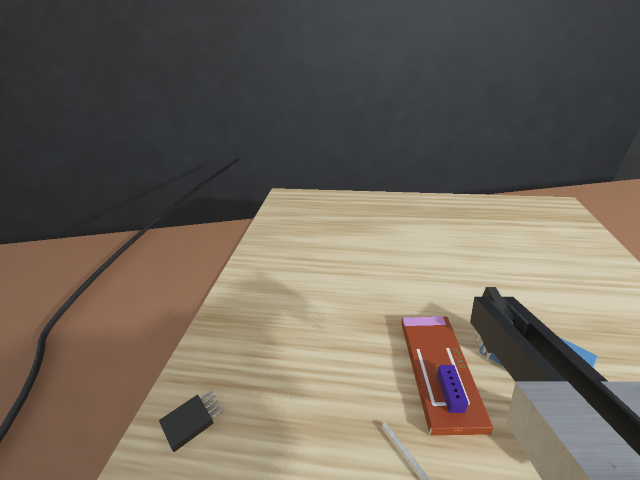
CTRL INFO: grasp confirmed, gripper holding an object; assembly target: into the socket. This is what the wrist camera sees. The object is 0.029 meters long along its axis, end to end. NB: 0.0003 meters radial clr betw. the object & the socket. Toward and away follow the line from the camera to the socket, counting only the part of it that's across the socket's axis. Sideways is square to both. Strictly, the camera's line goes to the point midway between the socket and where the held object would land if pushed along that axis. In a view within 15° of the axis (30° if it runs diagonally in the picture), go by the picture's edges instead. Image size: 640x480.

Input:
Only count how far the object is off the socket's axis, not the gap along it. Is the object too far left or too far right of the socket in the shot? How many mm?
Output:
Right, 5.8 mm

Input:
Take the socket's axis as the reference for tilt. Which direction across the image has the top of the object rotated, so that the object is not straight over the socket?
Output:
Right

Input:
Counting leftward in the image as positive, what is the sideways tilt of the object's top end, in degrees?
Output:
-3.1°

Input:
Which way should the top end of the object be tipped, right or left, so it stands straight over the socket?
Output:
It should be tipped left.
